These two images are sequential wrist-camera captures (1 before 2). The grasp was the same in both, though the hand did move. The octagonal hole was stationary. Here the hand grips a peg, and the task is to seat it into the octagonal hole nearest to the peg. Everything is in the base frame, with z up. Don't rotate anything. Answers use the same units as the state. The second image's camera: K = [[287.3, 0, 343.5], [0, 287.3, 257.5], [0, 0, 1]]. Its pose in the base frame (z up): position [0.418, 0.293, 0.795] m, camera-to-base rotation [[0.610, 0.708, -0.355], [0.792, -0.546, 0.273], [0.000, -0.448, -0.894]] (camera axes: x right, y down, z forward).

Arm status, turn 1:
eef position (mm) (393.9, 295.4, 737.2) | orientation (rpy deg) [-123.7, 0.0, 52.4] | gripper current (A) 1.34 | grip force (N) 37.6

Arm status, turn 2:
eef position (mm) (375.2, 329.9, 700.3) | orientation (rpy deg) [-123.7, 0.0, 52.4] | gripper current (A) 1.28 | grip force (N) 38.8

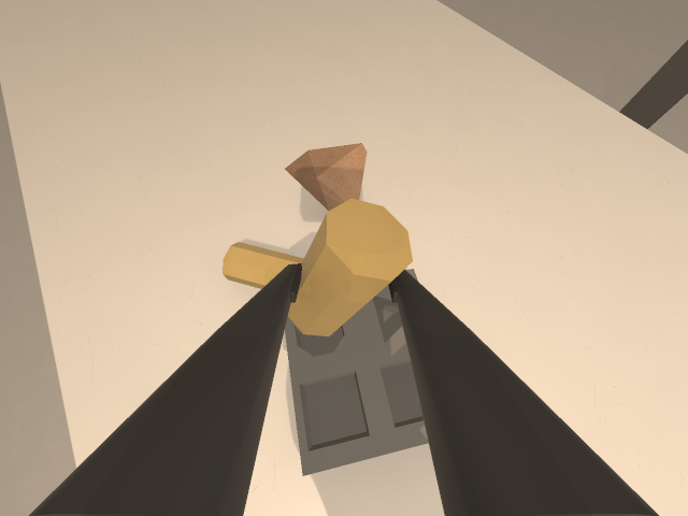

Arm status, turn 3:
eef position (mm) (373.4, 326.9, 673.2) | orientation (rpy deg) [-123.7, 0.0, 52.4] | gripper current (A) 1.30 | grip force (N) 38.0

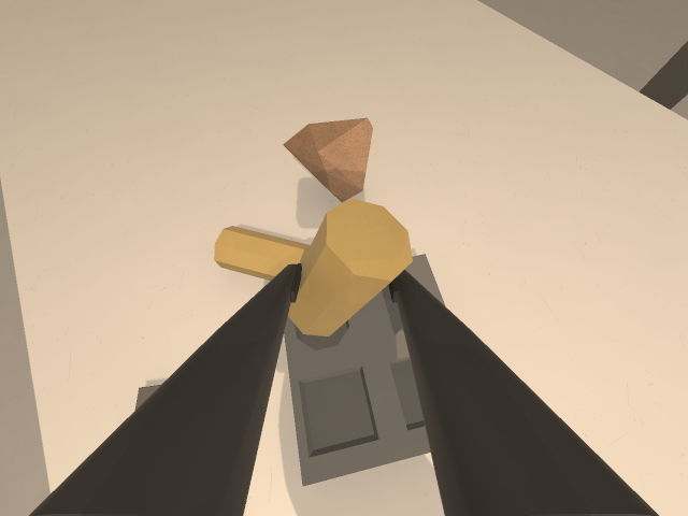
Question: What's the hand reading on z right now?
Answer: 673.2 mm
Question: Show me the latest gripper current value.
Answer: 1.30 A
